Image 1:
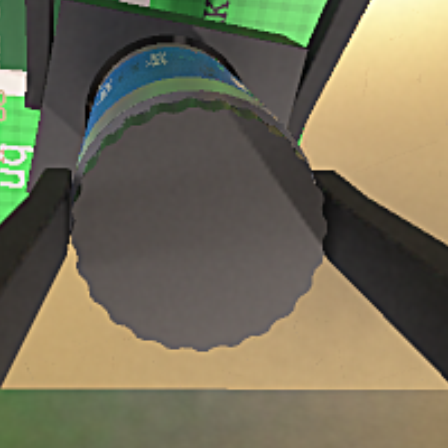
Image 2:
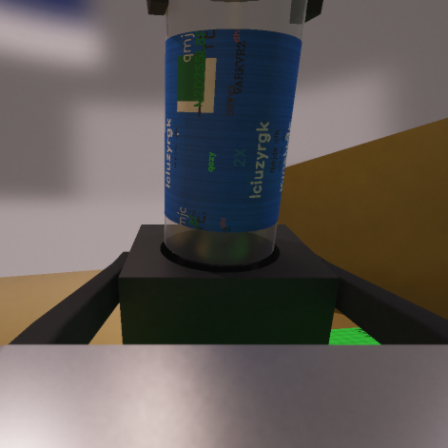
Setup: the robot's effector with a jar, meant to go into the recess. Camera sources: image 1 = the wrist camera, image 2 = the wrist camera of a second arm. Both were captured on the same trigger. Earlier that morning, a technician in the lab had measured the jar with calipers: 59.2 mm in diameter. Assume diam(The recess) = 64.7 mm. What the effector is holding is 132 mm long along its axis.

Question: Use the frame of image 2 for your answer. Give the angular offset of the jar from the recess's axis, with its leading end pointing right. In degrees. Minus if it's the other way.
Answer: -2
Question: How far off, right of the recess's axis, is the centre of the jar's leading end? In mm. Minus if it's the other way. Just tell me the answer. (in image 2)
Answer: -0.5
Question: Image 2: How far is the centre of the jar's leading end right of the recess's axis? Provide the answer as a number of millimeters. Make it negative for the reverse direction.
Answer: -0.5
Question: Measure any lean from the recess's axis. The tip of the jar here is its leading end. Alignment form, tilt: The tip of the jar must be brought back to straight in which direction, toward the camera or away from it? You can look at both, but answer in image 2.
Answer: The tip must be brought back 2° toward the camera.
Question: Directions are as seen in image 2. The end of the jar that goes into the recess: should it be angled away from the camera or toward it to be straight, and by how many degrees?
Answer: Toward the camera, 2°
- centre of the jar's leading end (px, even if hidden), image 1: (167, 117)
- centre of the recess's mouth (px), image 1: (166, 116)
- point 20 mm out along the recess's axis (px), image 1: (170, 128)
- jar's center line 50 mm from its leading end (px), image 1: (175, 147)
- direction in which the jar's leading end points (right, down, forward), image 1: [0.01, -0.18, 0.98]
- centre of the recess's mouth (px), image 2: (218, 246)
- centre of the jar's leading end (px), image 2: (218, 243)
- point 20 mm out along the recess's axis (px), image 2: (220, 211)
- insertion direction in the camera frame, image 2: [0.00, 0.95, 0.31]
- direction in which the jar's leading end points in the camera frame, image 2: [-0.03, 0.94, 0.34]
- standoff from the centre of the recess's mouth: 1.6 mm
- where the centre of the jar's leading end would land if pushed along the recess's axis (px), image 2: (218, 246)
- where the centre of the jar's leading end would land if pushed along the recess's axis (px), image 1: (167, 117)
